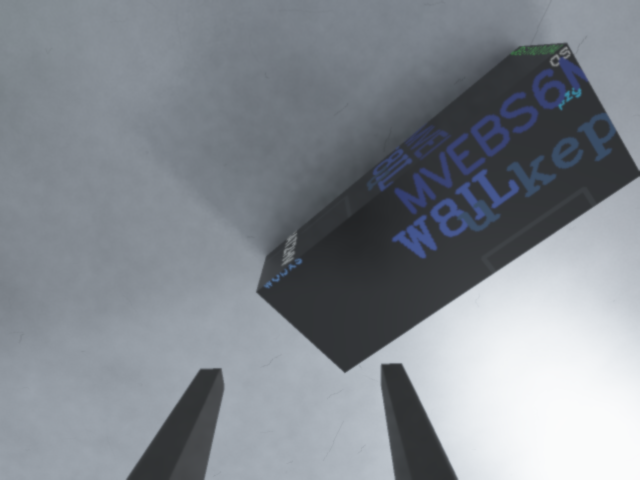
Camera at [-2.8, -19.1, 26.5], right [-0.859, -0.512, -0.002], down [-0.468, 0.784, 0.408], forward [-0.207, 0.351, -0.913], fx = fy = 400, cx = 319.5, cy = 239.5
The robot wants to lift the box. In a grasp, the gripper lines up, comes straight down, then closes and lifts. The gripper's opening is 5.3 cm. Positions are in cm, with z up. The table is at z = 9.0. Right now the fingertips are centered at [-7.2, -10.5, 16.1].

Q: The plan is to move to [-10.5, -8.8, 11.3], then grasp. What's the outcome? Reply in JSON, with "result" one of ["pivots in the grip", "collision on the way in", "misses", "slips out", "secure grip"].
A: {"result": "slips out"}

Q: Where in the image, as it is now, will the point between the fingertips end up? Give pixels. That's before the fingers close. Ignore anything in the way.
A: [349, 354]
